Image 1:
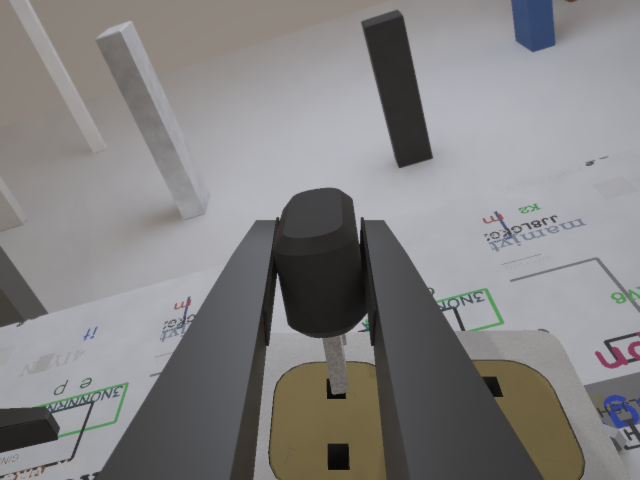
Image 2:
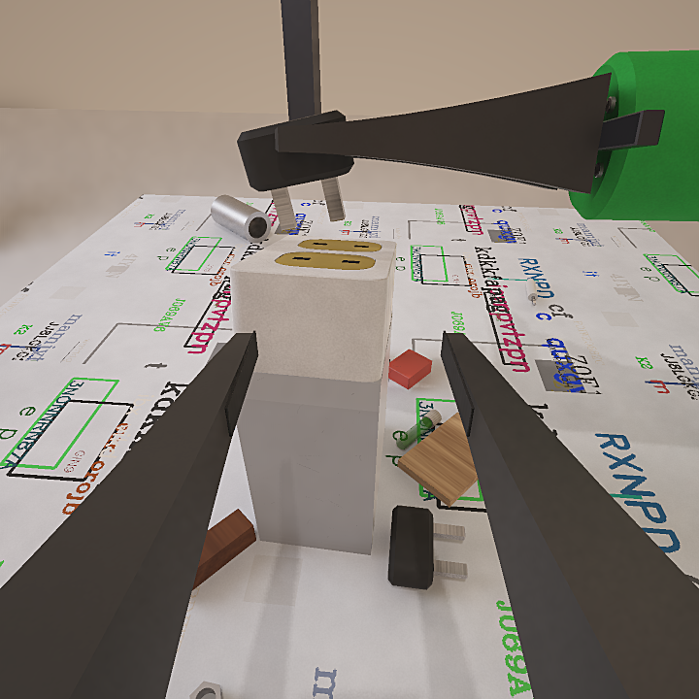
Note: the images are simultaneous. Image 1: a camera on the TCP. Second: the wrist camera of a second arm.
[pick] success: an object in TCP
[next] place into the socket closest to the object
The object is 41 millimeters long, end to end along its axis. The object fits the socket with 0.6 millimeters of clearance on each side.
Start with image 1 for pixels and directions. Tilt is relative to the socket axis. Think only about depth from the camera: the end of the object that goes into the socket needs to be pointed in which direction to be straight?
Away from the camera
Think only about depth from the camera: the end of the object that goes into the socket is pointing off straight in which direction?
Toward the camera
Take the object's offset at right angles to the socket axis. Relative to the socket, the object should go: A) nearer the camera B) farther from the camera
A
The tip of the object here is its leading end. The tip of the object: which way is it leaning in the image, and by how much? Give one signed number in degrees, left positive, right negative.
-9°
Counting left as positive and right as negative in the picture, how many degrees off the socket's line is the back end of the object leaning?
9°
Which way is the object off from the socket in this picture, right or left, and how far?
Right, 0.7 mm
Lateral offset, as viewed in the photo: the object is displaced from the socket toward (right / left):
Right
